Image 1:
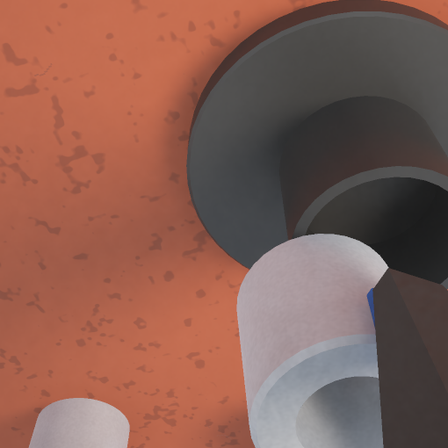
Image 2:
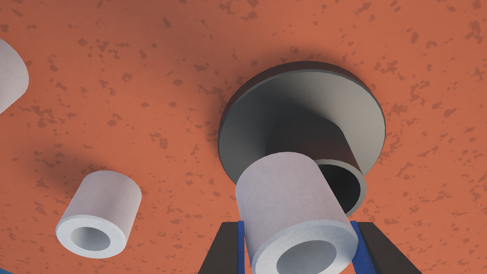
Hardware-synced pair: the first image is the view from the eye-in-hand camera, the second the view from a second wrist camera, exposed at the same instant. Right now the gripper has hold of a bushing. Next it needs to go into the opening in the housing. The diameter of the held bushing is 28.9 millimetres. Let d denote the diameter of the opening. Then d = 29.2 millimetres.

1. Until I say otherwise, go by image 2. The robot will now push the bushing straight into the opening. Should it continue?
No. Swing the bushing's rear end 9 degrees left, pivoting on its leading end. Move the bushing 12.1 mm right and 10.3 mm away from the camera. Then guide it straight in.
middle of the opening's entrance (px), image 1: (385,247)
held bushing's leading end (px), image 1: (316,303)
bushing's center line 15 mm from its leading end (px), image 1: (333,359)
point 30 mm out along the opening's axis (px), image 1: (435,391)
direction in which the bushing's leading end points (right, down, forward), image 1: [-0.08, -0.43, 0.90]
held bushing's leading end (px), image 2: (278,187)
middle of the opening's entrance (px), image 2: (317,196)
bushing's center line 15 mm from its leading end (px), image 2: (292,222)
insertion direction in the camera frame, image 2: [-0.01, -0.58, 0.82]
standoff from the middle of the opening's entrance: 2.5 mm
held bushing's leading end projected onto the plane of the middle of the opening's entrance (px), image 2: (277,181)
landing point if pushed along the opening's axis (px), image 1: (314,293)
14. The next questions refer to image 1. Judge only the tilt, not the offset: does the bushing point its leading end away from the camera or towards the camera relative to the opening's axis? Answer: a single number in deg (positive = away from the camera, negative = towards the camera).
8
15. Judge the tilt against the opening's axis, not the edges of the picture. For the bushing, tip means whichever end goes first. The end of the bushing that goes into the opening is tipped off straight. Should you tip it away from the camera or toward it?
toward
